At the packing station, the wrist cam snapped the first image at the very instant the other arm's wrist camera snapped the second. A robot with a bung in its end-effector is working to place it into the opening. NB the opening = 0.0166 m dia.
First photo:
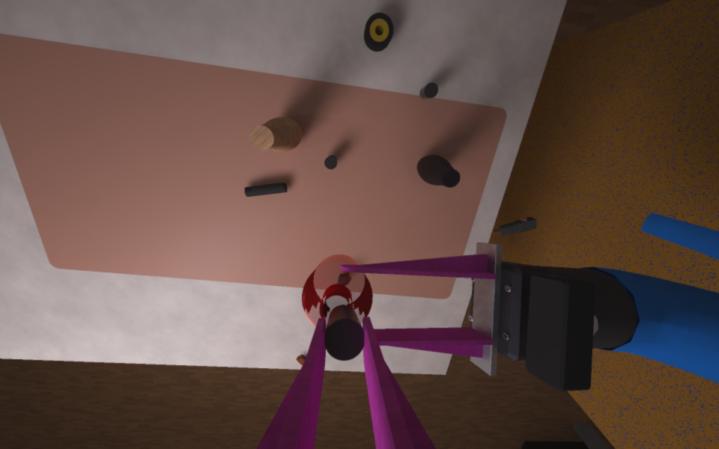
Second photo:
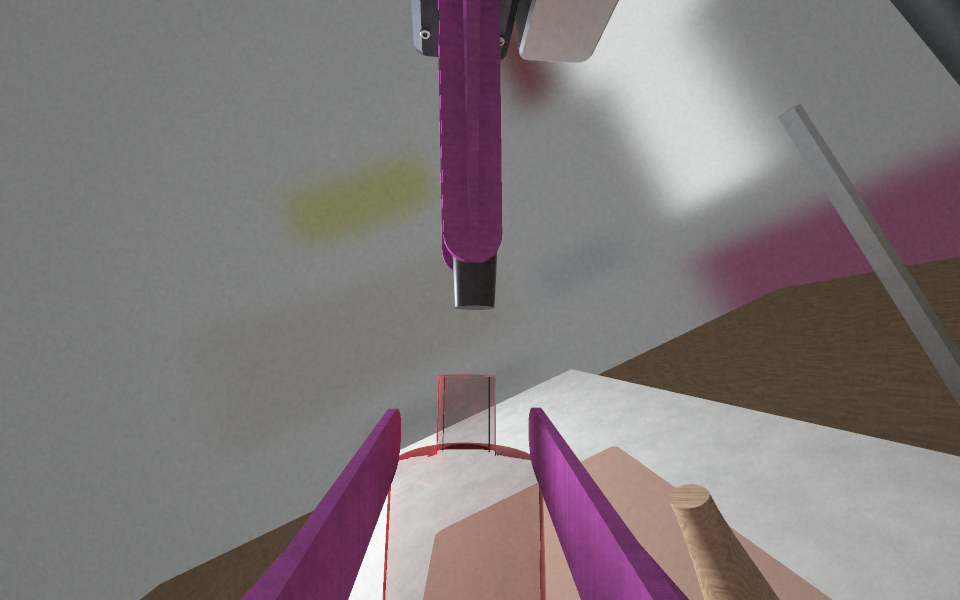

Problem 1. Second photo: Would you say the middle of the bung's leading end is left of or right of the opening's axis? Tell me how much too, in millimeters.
2.4 mm right

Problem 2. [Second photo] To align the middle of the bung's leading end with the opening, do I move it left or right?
Left

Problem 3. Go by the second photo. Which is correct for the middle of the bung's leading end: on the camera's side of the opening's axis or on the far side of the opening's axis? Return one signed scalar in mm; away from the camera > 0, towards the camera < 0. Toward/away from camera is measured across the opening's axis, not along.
-3.9

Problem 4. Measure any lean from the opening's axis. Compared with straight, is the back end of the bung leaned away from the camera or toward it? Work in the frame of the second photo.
Toward the camera

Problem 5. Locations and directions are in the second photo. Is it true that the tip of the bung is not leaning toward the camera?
Yes
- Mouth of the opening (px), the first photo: [336, 309]
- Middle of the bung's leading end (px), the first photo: [342, 319]
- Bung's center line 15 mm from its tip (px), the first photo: [343, 330]
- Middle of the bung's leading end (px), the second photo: [474, 307]
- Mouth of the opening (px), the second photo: [467, 375]
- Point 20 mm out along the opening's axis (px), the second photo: [467, 320]
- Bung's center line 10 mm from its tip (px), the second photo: [474, 281]
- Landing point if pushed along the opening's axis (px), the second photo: [473, 376]
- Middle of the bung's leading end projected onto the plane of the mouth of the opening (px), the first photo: [343, 305]
